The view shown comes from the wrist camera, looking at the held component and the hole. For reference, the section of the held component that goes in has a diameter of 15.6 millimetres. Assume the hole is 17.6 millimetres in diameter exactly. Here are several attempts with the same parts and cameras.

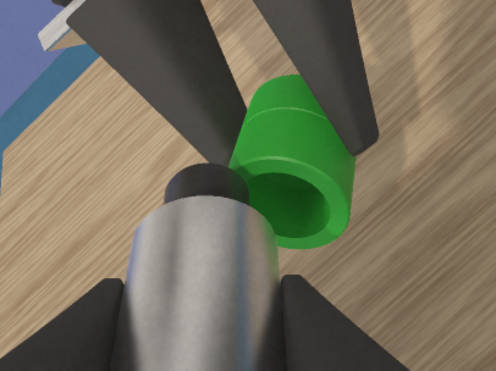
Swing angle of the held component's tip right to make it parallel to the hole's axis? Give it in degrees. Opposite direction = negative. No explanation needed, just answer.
14

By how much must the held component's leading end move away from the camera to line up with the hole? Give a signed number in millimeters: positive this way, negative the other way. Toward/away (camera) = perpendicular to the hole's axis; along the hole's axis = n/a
2.2
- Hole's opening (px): (284, 206)

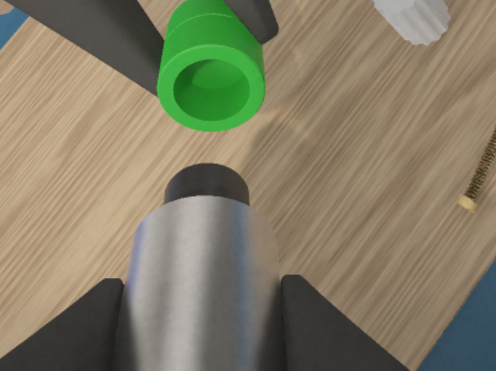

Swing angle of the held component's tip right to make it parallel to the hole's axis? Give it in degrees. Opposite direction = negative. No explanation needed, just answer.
0

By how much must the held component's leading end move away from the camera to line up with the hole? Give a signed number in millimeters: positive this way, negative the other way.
0.0
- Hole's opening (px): (211, 90)

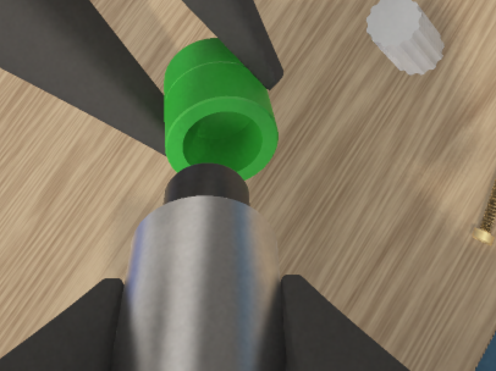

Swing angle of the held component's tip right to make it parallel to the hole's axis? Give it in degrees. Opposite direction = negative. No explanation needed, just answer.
-7

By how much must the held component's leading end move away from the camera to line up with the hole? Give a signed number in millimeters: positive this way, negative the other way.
6.3
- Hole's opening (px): (222, 144)

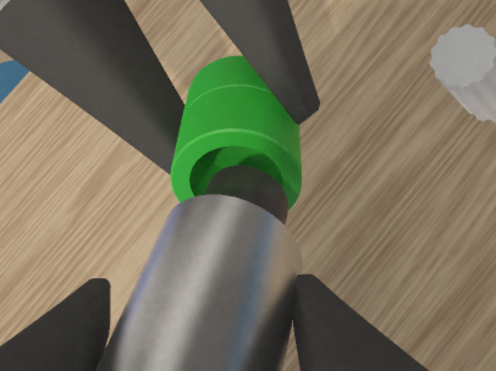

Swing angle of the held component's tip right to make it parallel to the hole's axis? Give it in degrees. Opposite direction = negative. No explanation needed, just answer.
-12

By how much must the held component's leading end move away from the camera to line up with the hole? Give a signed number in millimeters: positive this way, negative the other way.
-0.7
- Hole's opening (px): (235, 182)

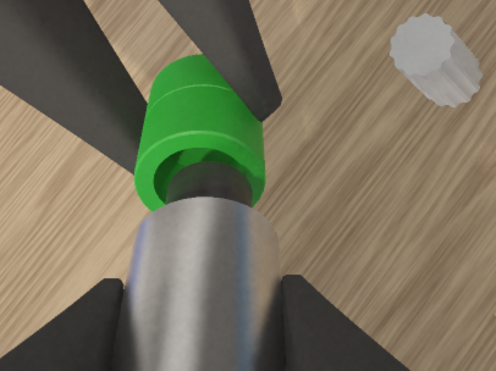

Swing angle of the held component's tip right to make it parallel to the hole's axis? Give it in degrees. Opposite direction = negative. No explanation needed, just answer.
-1

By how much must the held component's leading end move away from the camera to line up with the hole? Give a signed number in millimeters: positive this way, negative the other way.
1.1
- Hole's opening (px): (200, 182)

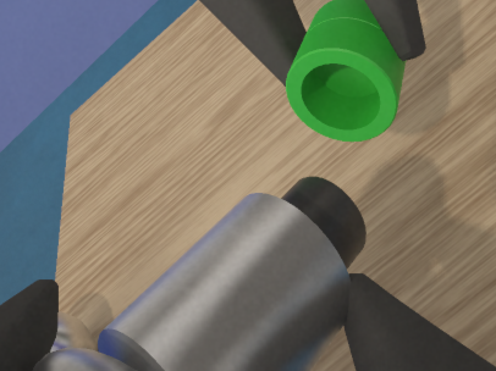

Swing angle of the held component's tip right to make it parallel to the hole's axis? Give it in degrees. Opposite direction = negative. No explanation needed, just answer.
-21

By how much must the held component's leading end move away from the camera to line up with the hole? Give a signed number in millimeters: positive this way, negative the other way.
-2.3
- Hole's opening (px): (339, 97)

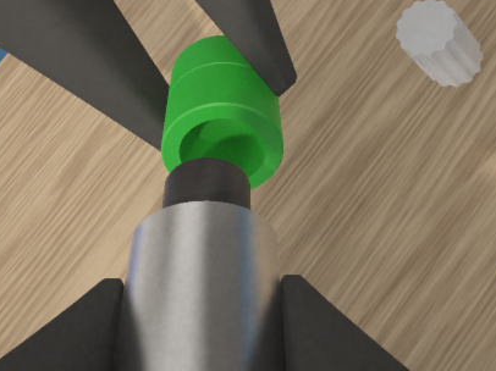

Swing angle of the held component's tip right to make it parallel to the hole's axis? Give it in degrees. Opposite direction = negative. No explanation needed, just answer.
0

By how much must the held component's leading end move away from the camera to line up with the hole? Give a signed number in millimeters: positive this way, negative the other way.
3.7
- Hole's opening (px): (222, 152)

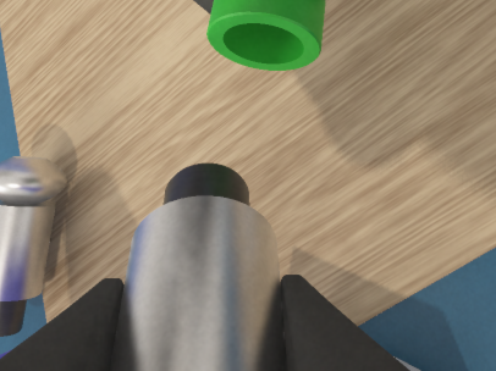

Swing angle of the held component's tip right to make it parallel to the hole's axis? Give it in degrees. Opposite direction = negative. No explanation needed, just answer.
7

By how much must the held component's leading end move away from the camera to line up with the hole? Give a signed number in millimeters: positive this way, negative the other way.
-1.5
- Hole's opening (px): (263, 44)
